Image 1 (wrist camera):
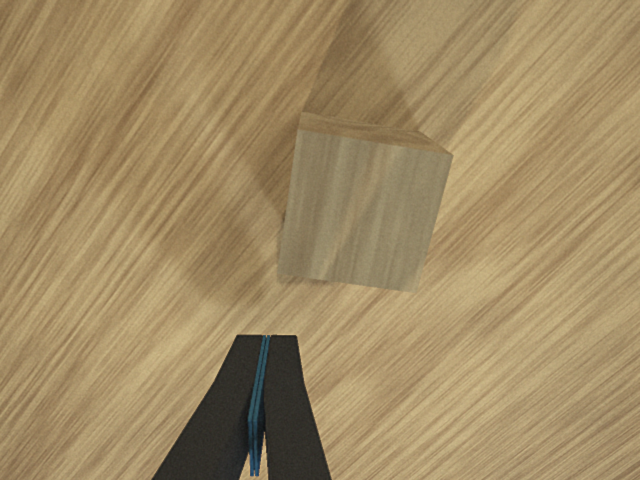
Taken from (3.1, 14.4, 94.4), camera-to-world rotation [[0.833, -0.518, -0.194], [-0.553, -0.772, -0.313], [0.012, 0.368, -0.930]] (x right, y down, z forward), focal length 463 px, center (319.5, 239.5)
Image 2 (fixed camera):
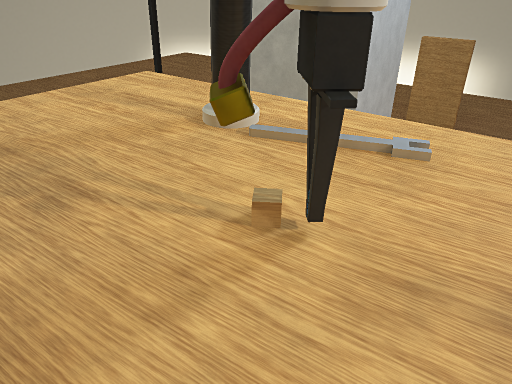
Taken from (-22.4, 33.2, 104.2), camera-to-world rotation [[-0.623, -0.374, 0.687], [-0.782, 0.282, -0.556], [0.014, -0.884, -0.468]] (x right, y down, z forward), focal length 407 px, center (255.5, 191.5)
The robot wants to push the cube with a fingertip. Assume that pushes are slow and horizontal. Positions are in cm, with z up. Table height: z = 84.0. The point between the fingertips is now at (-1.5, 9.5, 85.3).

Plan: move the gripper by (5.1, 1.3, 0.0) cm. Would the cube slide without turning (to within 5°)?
No.
